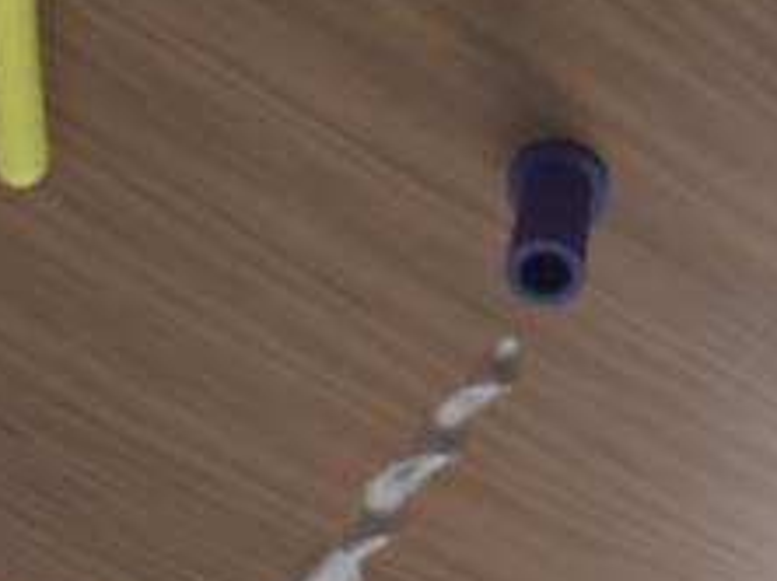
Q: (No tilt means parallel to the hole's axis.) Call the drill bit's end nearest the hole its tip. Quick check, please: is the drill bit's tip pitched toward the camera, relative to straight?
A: No

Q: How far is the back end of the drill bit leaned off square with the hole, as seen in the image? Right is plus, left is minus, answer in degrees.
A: -18°

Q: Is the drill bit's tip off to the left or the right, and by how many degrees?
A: The right, 18°

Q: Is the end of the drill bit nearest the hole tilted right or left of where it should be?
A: right

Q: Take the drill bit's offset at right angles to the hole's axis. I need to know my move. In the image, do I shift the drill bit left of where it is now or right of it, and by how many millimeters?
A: Right of it, 2 mm

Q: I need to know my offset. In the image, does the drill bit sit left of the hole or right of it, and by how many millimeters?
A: Left of it, 2 mm

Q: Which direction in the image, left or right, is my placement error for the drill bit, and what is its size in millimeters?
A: Left, 2 mm

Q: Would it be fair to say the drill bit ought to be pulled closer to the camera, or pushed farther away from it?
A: pulled

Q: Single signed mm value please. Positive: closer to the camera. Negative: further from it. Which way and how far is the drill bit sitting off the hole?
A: -7
